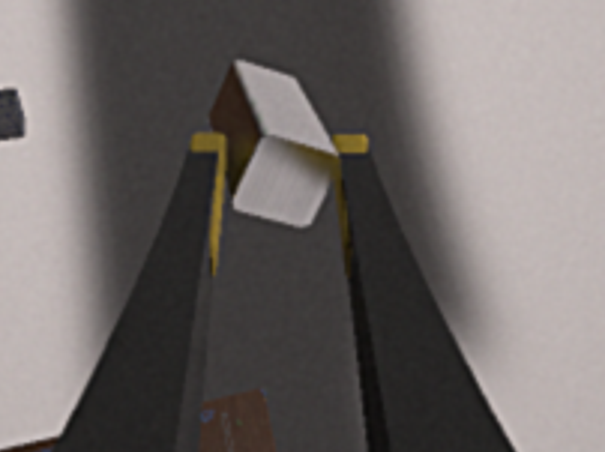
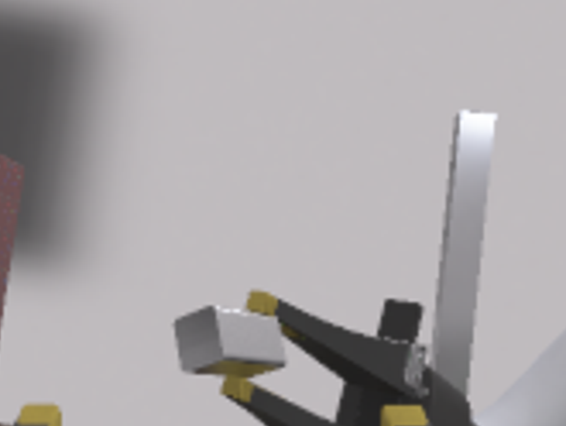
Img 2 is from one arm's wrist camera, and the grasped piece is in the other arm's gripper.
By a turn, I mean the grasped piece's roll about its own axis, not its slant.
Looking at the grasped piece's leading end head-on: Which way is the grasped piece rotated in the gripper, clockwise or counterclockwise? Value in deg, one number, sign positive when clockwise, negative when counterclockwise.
-25
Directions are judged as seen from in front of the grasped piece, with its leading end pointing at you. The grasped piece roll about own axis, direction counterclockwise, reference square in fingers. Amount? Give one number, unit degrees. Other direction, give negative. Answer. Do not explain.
25
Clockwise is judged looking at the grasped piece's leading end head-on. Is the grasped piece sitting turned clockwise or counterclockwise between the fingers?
Counterclockwise
